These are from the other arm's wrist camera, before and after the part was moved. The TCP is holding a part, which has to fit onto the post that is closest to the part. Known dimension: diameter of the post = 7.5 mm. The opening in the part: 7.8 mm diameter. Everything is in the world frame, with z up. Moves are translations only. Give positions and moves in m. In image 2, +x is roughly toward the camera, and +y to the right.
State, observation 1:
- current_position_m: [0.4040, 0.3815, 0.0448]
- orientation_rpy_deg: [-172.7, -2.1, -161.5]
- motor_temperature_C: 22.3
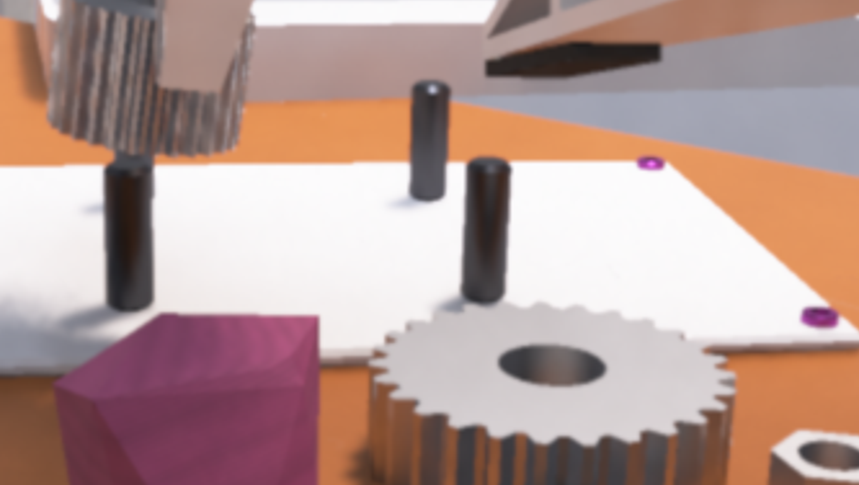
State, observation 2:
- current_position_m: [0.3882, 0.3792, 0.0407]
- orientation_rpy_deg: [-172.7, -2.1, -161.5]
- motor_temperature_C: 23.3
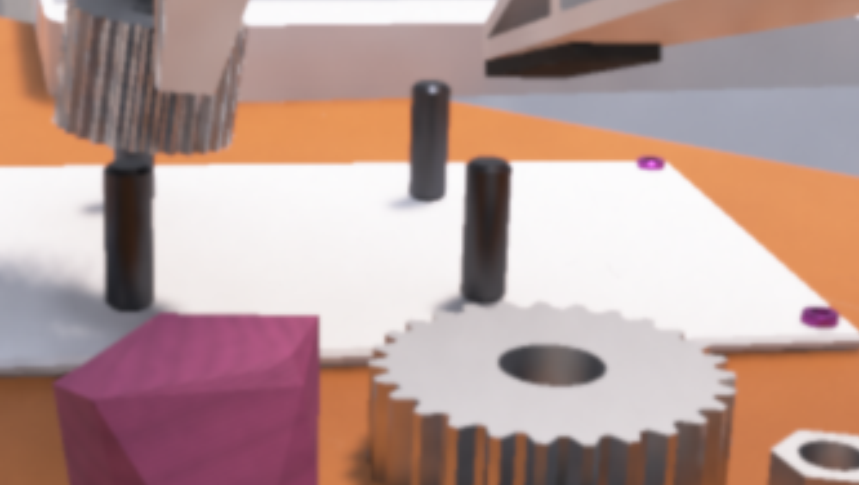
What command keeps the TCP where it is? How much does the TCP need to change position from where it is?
[0.0000, 0.0000, 0.0000]
